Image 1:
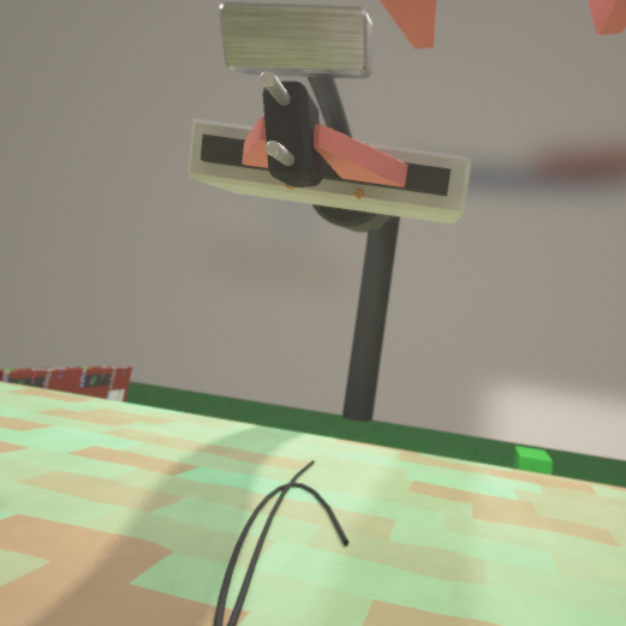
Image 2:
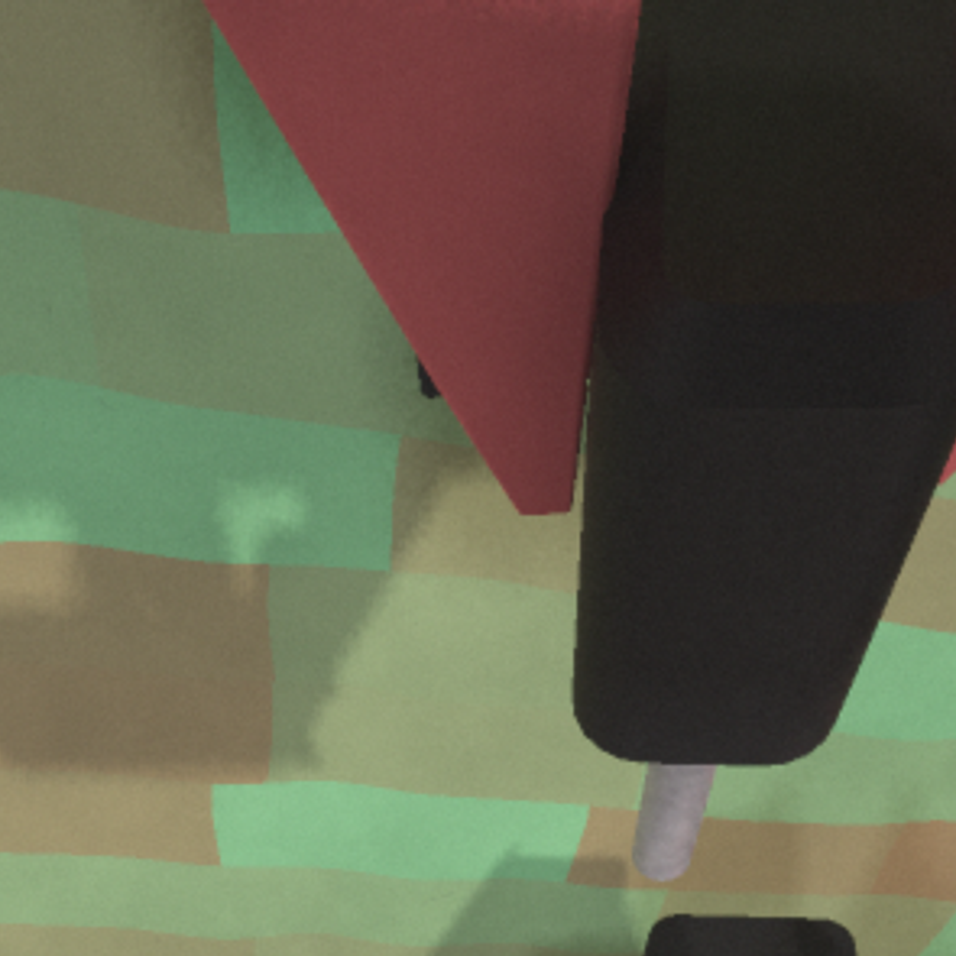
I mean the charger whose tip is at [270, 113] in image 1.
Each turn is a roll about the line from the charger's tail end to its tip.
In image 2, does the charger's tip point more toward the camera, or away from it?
away
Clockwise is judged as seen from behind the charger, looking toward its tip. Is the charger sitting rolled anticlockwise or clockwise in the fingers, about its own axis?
clockwise
